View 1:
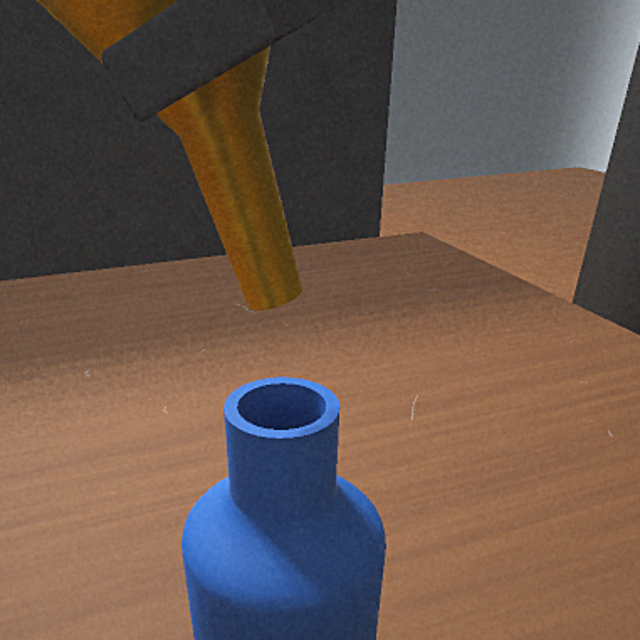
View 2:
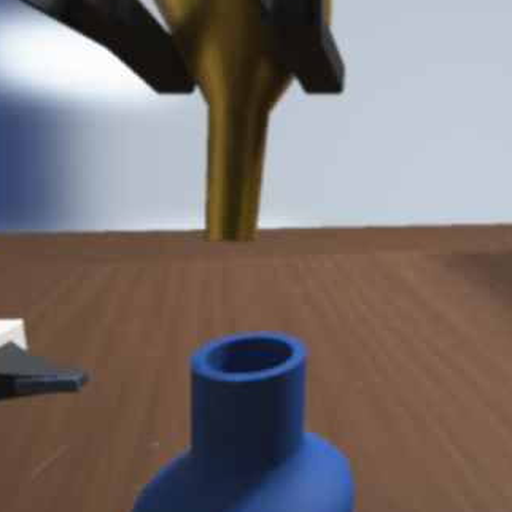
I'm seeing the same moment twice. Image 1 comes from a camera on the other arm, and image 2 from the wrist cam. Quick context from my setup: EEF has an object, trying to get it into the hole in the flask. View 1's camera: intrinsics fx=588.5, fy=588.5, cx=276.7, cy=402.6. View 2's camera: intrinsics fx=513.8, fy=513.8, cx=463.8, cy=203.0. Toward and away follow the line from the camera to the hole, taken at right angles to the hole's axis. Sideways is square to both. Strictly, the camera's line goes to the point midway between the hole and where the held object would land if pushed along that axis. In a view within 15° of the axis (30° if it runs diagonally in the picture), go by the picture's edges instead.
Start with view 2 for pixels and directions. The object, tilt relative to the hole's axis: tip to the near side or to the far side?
Near side

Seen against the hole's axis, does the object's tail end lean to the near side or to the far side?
Far side

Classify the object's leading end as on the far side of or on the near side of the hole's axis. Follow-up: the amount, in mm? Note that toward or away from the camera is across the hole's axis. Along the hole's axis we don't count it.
Far side, 2.4 mm

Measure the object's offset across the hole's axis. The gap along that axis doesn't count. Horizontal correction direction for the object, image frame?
right

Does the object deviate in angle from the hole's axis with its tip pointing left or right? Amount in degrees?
Left, 3 deg

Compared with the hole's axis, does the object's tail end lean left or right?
Right
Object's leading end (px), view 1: [274, 296]
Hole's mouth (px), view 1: [281, 405]
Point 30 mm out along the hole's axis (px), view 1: [279, 268]
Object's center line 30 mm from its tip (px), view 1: [219, 124]
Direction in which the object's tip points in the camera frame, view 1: [0.29, 0.81, 0.52]
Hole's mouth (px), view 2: [250, 354]
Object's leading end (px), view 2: [230, 241]
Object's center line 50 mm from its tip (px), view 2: [245, 28]
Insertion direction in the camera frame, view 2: [-0.07, 0.99, 0.15]
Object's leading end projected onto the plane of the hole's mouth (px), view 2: [230, 351]
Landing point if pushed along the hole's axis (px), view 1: [277, 417]
